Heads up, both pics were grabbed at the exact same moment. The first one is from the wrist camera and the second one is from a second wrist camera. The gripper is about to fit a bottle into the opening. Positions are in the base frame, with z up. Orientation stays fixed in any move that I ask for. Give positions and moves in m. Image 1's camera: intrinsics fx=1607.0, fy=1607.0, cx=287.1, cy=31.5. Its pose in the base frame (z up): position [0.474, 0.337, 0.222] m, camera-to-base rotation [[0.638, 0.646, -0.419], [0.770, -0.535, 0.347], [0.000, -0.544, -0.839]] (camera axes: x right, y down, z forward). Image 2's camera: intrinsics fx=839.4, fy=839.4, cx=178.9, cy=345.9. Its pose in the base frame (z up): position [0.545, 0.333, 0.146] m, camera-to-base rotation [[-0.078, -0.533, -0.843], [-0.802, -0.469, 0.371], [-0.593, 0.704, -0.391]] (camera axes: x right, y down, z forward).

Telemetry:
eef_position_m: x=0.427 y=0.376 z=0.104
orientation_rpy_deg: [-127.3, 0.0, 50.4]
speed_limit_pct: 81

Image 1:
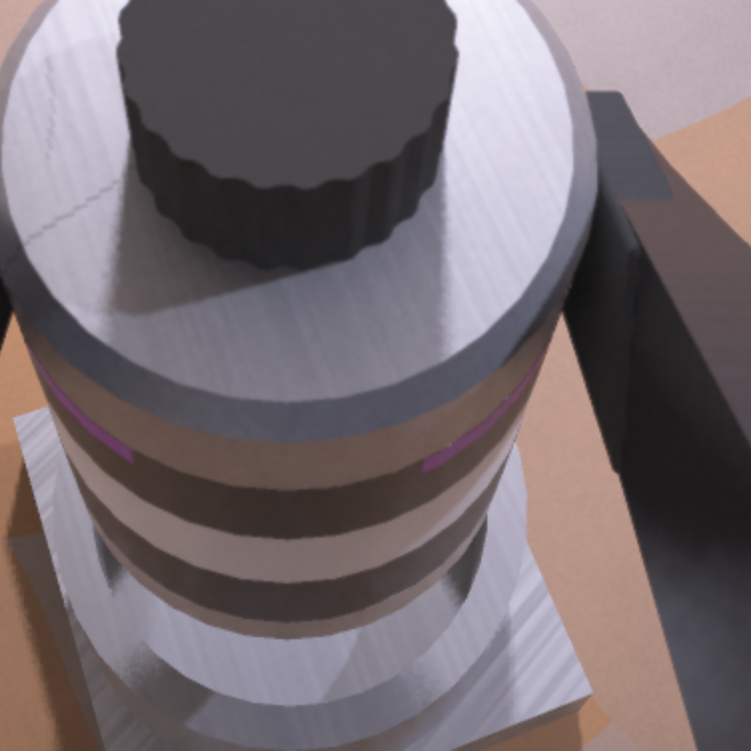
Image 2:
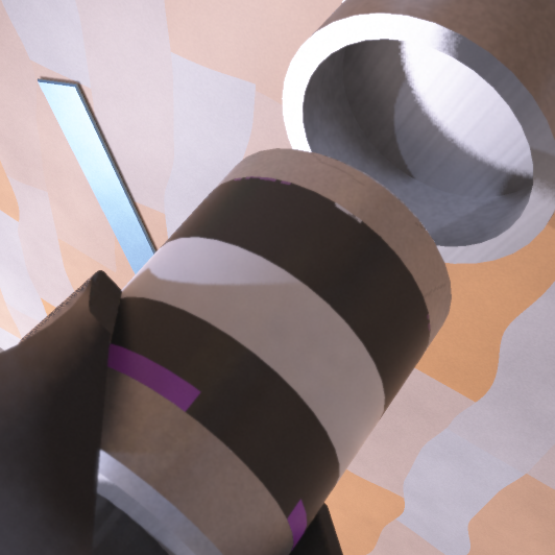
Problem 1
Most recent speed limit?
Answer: 81%
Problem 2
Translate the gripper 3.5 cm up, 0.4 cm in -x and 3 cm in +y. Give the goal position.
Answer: x=0.423 y=0.406 z=0.139
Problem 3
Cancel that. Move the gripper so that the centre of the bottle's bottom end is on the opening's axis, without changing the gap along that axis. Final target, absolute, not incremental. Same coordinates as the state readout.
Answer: x=0.427 y=0.376 z=0.104
